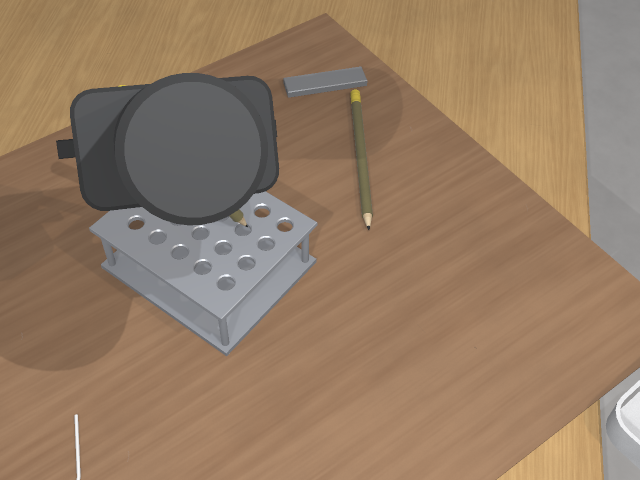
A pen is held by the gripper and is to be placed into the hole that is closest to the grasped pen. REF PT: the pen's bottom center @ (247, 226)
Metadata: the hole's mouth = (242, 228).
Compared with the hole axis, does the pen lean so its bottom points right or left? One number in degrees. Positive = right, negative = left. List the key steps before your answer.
Bottom at (247, 226)
10 mm back along its center line: (240, 219)
If it were straight, that would be at (246, 216)
The difference has a component of 6.6 px left
At about 1.59 px/mm, that's 6.6 / 1.59 = 4.2 mm
Its top leans asin(4.2 / 10) = 25° that way, so its bottom points right
=> +25
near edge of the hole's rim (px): (243, 235)
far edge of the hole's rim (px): (242, 222)
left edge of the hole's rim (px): (234, 229)
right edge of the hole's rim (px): (251, 228)
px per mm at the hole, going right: 1.6
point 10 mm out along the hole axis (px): (242, 218)
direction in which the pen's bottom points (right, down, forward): [0.38, 0.48, 0.79]
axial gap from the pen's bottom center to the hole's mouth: 1.3 mm
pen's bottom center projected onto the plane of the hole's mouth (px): (247, 227)
